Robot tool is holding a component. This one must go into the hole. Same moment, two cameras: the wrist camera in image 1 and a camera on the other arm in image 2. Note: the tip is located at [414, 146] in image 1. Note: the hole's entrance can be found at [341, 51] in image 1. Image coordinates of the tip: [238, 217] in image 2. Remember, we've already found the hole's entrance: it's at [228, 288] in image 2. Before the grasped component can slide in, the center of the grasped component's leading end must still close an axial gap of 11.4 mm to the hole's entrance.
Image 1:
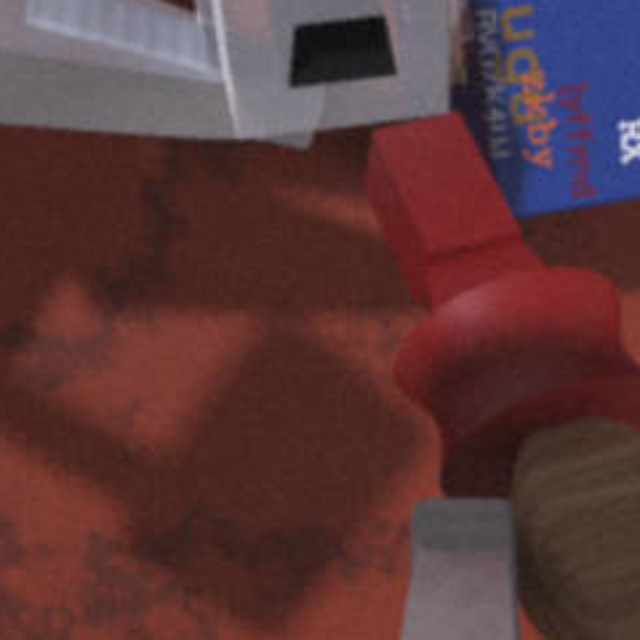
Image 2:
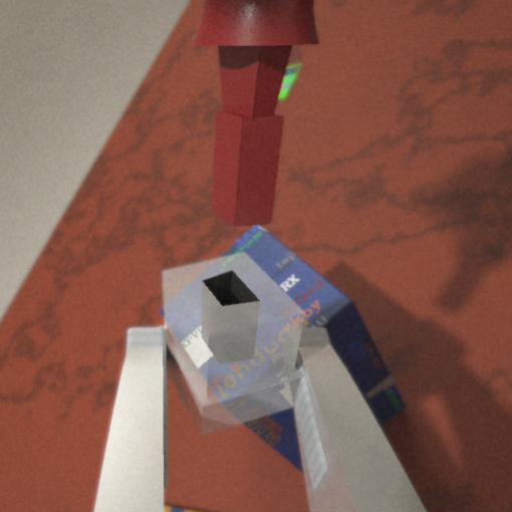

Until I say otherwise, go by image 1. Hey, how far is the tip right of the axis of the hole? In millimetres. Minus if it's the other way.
4.0
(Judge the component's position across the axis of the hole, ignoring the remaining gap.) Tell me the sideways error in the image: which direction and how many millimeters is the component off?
Right, 4.0 mm
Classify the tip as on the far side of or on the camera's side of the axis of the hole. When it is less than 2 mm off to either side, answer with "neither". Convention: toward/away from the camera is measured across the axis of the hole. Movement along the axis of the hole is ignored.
Far side
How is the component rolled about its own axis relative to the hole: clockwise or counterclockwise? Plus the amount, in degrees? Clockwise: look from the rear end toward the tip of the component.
1.0° counterclockwise
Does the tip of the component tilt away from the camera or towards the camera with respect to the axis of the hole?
Towards
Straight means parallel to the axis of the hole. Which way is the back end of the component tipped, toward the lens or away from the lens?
Away from the lens
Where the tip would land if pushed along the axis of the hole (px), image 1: [391, 78]
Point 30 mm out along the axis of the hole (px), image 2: [239, 118]
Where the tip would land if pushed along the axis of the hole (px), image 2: [234, 271]
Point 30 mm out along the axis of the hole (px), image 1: [403, 247]
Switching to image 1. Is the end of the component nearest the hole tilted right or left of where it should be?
left
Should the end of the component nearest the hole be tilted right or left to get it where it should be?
right
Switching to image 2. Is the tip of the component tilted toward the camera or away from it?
toward
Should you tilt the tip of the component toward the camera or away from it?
away
